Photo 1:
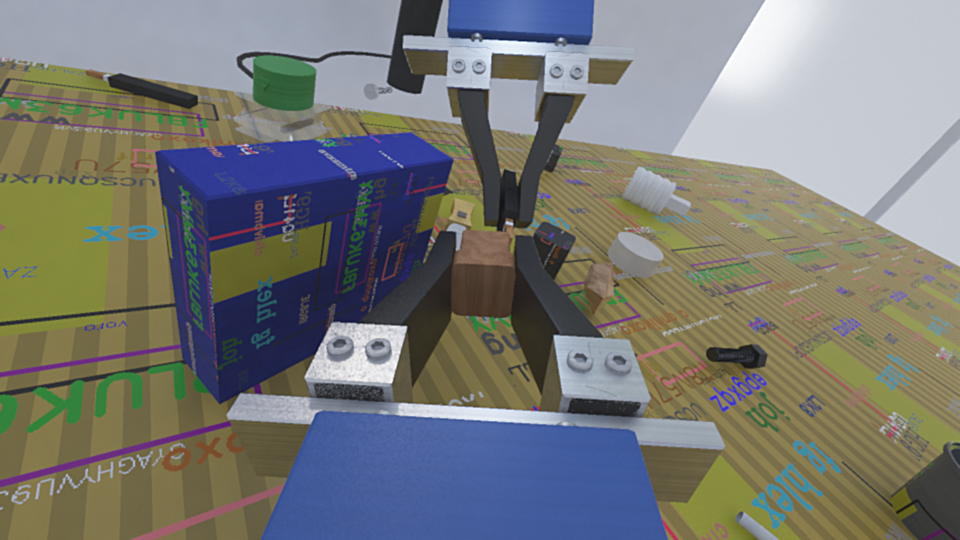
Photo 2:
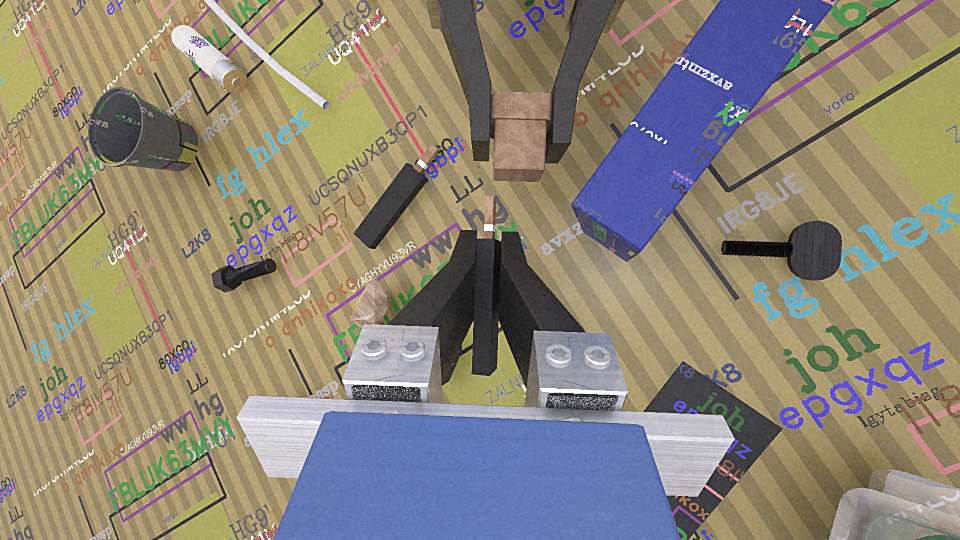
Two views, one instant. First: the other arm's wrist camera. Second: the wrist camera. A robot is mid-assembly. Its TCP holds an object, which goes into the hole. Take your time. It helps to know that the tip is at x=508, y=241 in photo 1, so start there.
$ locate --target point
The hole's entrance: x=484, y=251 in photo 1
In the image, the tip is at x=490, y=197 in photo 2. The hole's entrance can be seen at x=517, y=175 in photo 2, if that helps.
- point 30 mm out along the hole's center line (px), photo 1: x=486, y=214
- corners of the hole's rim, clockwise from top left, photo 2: x=512, y=173, x=522, y=174, x=521, y=177, x=511, y=177
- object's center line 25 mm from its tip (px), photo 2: x=488, y=270
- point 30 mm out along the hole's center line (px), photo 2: x=514, y=263
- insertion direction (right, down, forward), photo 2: [0.04, -1.00, 0.01]
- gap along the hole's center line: 7.7 mm
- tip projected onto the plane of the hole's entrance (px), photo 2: x=491, y=174
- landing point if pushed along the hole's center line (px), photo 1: x=508, y=252
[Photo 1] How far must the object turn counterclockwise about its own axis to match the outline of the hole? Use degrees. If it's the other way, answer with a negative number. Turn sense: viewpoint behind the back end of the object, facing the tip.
-13
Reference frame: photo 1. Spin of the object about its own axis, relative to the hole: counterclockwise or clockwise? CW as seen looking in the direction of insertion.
counterclockwise
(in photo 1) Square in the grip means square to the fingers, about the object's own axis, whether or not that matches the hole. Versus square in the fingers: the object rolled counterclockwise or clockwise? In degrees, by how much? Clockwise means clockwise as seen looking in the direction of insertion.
counterclockwise, 13°
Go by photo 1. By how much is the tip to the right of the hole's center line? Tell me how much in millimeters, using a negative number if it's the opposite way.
8.8
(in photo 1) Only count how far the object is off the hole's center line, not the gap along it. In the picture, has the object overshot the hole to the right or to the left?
It has overshot to the right.
